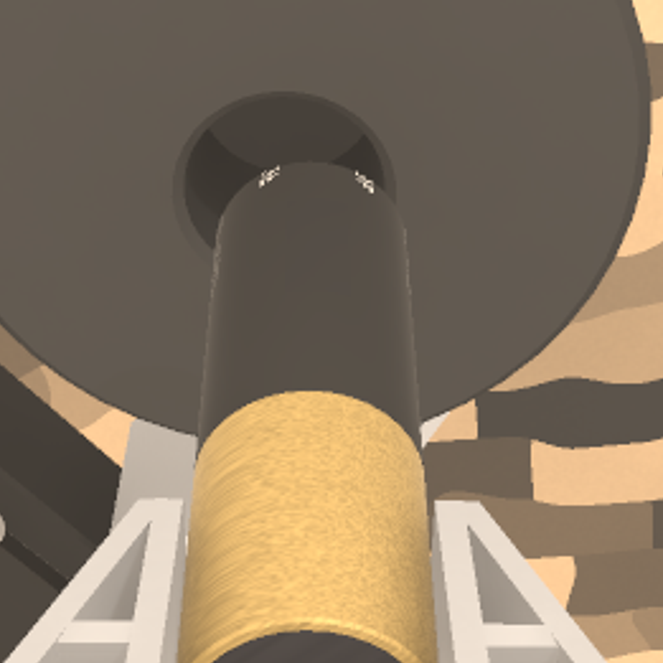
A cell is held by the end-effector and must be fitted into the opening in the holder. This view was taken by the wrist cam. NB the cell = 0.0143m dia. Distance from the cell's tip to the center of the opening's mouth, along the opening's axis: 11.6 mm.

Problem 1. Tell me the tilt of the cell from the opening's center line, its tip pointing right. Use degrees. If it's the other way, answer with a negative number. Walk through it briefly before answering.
Tip at (311, 245)
30 mm back along its center line: (309, 490)
If it were straight, that would be at (309, 491)
The difference has a component of 0.7 px left
At about 16.23 px/mm, that's 0.7 / 16.23 = 0.0 mm
Its back end leans asin(0.0 / 30) = 0° that way
Final answer: 0
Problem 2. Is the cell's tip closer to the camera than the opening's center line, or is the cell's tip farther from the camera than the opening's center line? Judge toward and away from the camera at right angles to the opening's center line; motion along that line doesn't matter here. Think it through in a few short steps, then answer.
Tip at (311, 245), opening at (284, 196)
Gap along the axis ≈ 11.6 mm
Pushed straight in, it lands at (311, 173)
Its miss has a component of 23.3 px closer to the camera
Scale that way ≈ 11.16 px/mm
Offset = 23.3 / 11.16 = 2.1 mm
Final answer: closer
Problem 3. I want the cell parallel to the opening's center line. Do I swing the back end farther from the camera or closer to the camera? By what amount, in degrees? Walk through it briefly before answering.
Tip at (311, 245)
30 mm back along its center line: (309, 490)
If it were straight, that would be at (309, 491)
The difference has a component of 0.9 px closer to the camera
At about 12.81 px/mm, that's 0.9 / 12.81 = 0.1 mm
Its back end leans asin(0.1 / 30) = 0° that way
Final answer: 0 degrees
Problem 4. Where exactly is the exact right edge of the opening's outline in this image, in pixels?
(385, 198)
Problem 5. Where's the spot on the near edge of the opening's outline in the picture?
(285, 102)
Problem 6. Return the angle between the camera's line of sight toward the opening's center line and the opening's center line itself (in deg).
28
